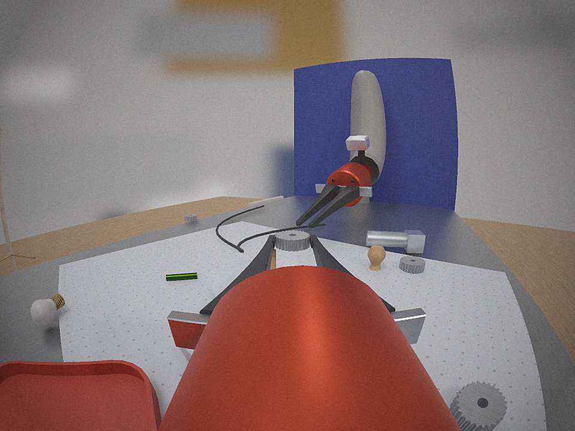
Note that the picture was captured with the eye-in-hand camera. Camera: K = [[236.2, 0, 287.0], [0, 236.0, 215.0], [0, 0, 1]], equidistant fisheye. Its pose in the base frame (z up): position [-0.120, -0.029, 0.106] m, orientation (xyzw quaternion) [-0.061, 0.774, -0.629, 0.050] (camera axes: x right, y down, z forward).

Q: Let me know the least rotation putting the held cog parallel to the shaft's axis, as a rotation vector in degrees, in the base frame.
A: [0, 0, 0]

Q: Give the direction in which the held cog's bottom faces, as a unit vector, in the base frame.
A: [0.00, 0.00, -1.00]

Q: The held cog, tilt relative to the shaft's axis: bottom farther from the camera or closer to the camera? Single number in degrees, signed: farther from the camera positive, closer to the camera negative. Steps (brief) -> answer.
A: If it were straight, the held cog would be seen about 71° from end-on
It's seen about 71° from end-on
Its top leans 71 - 71 = 0°
So: 0

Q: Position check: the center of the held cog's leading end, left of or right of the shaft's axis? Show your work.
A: Bottom at (292, 245), shaft at (272, 248)
Gap along the axis ≈ 4.2 mm
Pushed straight on, it lands at (292, 250)
Its miss has a component of 19.6 px right
Scale that way ≈ 1.15 px/mm
Offset = 19.6 / 1.15 = 17.0 mm
So: right
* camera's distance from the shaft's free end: 20.8 cm
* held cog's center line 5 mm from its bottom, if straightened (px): (292, 240)
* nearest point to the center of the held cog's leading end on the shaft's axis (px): (272, 244)
